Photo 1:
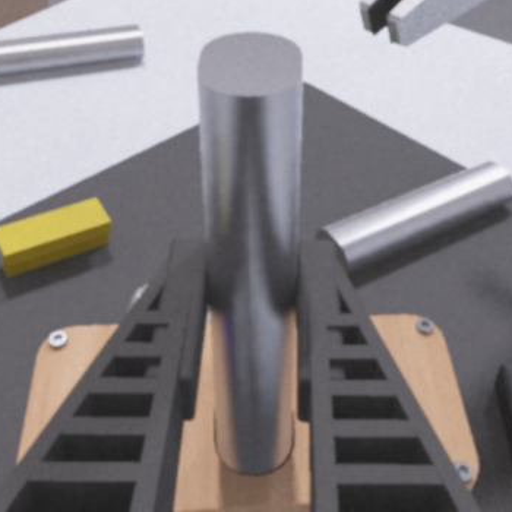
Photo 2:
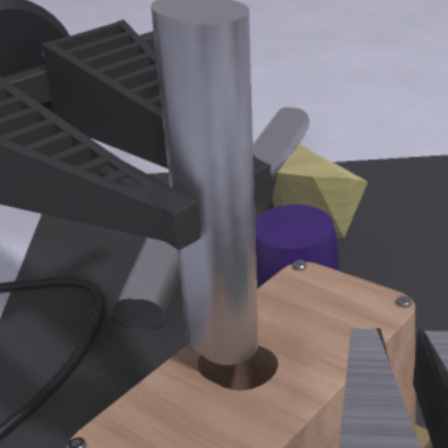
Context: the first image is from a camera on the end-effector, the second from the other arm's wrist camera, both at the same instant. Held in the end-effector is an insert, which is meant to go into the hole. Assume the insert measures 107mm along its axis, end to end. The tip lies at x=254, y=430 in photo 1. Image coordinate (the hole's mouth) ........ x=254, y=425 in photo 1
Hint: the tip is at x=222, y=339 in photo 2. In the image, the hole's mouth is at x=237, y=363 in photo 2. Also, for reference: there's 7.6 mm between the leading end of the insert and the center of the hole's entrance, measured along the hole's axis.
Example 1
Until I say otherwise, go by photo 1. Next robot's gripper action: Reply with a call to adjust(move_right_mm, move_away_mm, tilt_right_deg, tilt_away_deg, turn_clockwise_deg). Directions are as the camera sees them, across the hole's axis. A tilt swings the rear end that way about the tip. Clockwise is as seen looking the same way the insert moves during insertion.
adjust(-0.1, 5.6, 2, -7, -5)
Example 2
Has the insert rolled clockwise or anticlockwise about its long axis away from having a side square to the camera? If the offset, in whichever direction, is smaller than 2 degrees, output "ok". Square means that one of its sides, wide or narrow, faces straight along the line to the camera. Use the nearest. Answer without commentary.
clockwise
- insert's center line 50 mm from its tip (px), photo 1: x=253, y=289
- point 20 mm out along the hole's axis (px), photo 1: x=256, y=384
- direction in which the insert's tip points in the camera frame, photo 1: [-0.03, 0.83, 0.56]
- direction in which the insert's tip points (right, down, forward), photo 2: [-0.01, 0.78, 0.62]
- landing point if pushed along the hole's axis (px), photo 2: x=225, y=357
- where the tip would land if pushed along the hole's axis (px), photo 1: x=253, y=445
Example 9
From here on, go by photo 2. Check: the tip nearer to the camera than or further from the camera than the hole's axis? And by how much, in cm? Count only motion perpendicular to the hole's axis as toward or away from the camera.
further, 0.45 cm
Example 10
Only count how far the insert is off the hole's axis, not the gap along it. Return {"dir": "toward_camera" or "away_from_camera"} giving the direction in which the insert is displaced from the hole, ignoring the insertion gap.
{"dir": "away_from_camera"}
